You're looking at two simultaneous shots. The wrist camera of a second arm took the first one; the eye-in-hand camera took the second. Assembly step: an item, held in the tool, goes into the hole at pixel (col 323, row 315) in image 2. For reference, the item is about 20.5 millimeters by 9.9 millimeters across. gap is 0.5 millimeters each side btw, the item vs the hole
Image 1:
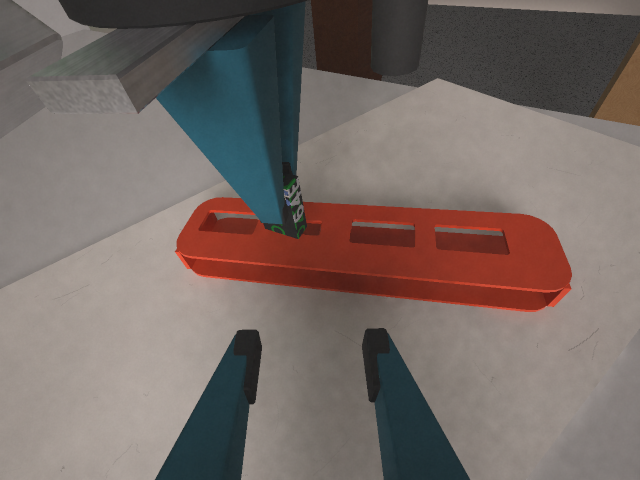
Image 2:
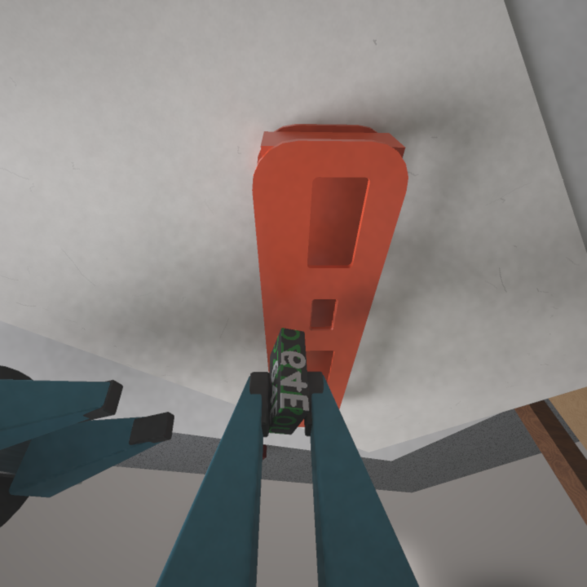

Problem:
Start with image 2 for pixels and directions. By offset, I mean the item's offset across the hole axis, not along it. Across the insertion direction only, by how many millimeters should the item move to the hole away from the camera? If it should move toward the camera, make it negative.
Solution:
+4.2 mm
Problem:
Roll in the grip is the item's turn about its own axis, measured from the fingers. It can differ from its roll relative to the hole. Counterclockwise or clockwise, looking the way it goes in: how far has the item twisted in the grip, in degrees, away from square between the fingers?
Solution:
clockwise, 16 degrees
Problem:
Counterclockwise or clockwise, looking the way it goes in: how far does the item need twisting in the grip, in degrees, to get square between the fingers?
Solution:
counterclockwise, 16 degrees
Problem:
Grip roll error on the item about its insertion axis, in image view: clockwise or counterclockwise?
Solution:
clockwise
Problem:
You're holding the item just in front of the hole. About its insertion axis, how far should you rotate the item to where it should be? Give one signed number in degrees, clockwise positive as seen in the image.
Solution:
-16°
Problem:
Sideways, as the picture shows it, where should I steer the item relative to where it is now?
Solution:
Further right
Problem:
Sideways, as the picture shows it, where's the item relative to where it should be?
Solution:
Too far left
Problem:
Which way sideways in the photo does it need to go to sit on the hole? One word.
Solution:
right
